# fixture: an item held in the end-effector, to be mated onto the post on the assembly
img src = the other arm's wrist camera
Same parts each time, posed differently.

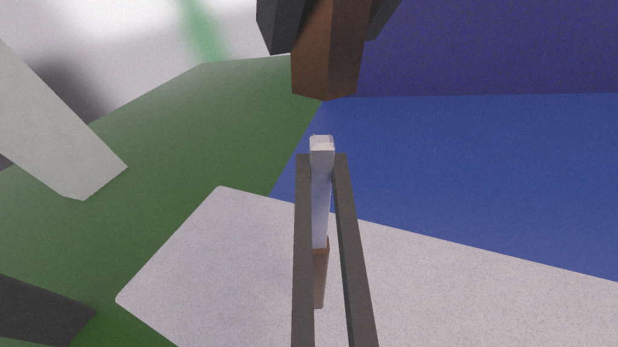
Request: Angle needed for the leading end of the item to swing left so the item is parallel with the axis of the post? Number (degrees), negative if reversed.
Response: -1
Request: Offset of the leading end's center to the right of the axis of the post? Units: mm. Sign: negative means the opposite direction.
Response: -0.5
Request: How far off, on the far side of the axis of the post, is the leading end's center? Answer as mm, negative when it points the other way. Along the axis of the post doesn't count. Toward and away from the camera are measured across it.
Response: -3.6
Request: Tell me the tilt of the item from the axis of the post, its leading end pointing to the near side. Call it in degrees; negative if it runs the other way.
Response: -1
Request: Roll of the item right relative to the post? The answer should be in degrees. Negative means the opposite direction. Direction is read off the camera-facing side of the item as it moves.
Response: 1
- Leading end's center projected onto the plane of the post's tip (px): [320, 144]
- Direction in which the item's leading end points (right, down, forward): [-0.02, 0.72, 0.69]
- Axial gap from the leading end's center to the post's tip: 21.2 mm

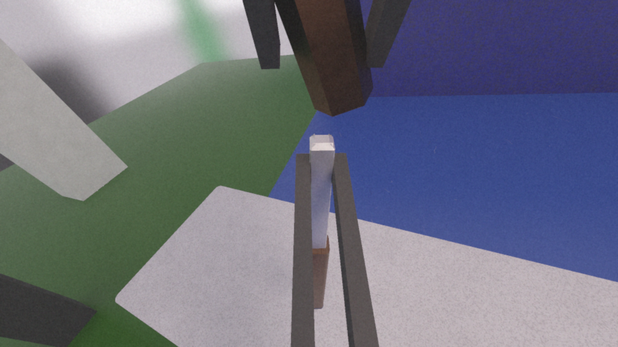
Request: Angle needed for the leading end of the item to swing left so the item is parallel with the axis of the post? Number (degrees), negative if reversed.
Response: 19
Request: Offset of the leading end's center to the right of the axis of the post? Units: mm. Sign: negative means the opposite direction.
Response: 6.7
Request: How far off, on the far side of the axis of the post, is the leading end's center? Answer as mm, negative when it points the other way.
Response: 4.3
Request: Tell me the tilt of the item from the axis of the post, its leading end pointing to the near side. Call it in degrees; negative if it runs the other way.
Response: -4
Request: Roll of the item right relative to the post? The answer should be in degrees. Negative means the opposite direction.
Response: -28
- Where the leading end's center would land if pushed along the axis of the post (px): [339, 133]
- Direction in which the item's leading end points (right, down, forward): [0.34, 0.67, 0.66]
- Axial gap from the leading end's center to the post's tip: 14.0 mm

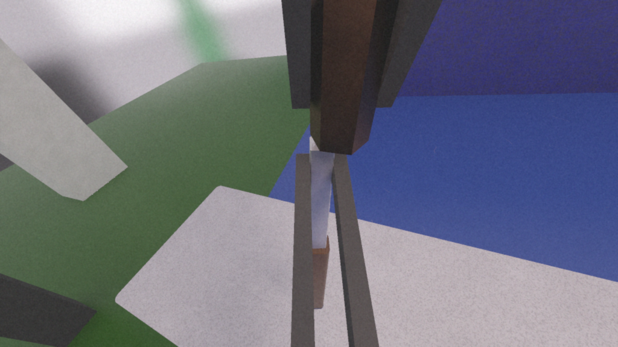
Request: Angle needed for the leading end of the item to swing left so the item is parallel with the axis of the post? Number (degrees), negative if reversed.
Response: 0
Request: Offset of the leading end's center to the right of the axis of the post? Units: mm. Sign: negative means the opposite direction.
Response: 6.1
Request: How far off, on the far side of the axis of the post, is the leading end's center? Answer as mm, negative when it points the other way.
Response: -2.7
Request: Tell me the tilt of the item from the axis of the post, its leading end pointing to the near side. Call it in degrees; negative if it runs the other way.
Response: -2
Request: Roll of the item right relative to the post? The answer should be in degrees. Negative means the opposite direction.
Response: 17
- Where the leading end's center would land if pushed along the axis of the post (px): [338, 143]
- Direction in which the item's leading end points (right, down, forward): [0.02, 0.71, 0.71]
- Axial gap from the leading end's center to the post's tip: 2.5 mm

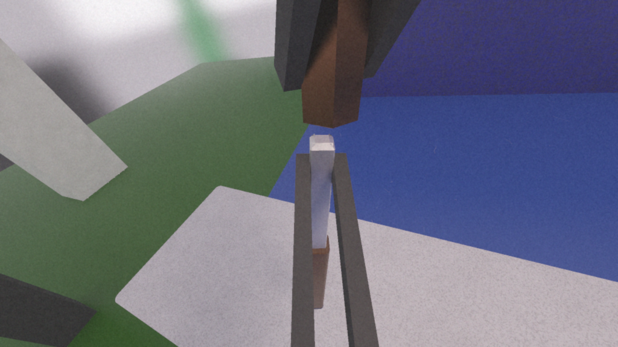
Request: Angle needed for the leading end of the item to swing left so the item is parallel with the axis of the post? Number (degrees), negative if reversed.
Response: 2
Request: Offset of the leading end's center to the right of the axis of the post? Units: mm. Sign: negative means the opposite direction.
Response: 2.0
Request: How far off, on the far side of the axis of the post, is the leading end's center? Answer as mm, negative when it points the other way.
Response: 0.2
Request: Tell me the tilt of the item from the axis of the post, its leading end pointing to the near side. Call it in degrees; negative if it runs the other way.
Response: 5
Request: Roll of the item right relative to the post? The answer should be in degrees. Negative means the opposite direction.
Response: 2
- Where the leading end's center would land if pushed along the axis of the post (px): [327, 138]
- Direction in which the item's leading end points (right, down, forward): [0.03, 0.79, 0.61]
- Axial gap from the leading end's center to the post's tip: 9.6 mm

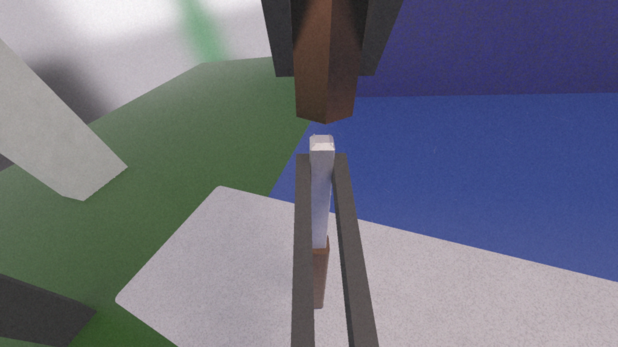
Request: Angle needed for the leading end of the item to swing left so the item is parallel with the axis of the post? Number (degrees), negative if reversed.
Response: 0
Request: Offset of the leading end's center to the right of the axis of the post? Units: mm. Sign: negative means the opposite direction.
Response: 0.0
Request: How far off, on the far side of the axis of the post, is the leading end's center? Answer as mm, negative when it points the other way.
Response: 0.0
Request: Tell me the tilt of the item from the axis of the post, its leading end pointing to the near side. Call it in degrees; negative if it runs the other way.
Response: 0
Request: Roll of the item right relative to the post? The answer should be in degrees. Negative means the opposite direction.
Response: 0
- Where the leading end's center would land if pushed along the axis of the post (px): [322, 138]
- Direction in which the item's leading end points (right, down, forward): [0.01, 0.74, 0.68]
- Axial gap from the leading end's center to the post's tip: 12.0 mm

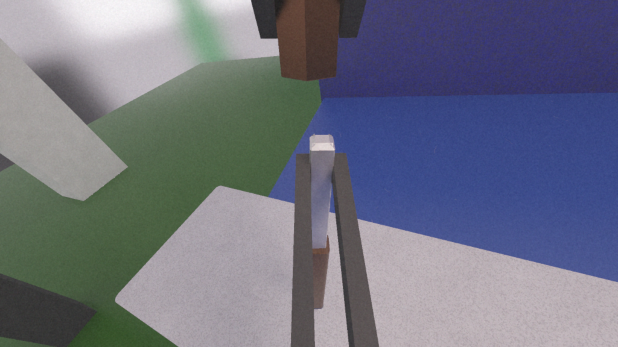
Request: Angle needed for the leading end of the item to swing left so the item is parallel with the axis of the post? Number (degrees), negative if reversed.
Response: 1
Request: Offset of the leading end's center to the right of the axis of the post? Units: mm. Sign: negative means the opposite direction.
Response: -4.9
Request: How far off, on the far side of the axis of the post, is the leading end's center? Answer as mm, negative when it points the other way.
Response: 10.1
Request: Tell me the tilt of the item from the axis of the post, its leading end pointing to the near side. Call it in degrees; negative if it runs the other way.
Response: 5
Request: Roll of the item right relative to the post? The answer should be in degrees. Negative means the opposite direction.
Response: -7
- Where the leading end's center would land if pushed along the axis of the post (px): [310, 125]
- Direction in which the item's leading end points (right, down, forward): [0.02, 0.79, 0.62]
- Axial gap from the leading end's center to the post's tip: 20.8 mm

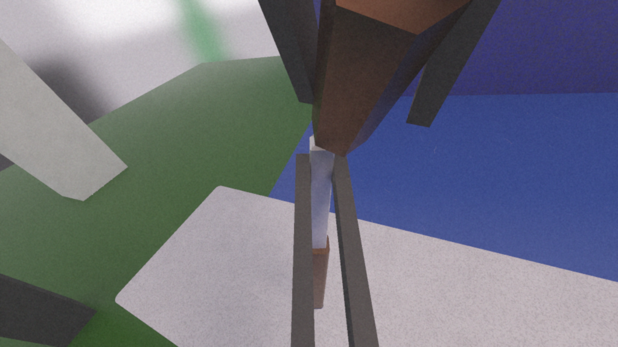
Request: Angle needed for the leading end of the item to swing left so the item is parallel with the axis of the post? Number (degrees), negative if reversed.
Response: -5
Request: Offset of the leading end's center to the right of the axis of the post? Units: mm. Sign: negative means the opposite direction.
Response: 5.9
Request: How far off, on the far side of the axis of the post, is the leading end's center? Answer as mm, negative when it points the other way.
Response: -2.3
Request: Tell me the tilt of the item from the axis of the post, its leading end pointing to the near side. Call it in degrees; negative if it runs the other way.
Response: -34
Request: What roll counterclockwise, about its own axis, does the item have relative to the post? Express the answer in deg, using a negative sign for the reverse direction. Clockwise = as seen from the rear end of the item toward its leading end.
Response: 6
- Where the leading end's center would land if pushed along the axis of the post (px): [337, 143]
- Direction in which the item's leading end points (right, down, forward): [-0.03, 0.23, 0.97]
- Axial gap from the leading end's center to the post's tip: 5.9 mm

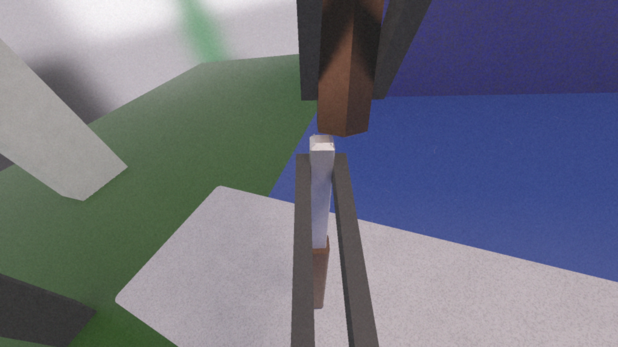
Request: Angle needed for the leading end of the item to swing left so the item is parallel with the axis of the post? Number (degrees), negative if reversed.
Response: 2
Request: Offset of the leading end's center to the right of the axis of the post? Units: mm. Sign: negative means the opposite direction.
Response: 6.9
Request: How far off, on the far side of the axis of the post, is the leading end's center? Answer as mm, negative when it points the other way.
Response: 5.4
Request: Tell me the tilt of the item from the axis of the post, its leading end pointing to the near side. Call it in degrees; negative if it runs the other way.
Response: 11
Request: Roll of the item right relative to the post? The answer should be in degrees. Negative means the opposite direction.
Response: 0
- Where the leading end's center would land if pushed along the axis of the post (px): [340, 132]
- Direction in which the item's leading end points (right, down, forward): [0.02, 0.85, 0.52]
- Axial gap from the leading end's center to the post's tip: 2.2 mm
